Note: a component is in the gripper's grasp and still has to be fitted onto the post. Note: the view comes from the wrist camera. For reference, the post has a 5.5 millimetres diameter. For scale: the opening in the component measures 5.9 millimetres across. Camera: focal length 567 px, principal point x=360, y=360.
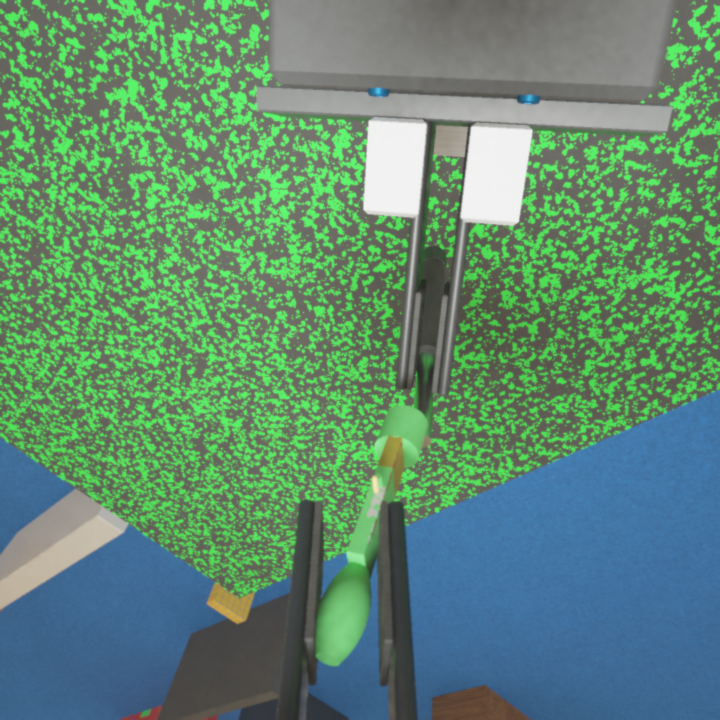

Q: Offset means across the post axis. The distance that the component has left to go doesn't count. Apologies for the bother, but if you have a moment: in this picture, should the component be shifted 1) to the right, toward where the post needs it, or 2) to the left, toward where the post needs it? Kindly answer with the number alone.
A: 1
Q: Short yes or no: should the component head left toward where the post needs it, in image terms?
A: No
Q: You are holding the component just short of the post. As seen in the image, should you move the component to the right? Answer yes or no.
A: Yes
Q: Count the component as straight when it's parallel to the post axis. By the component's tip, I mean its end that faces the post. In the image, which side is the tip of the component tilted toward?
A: Right
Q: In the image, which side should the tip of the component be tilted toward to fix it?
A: Left
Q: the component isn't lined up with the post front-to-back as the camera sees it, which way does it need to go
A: back, away from the camera
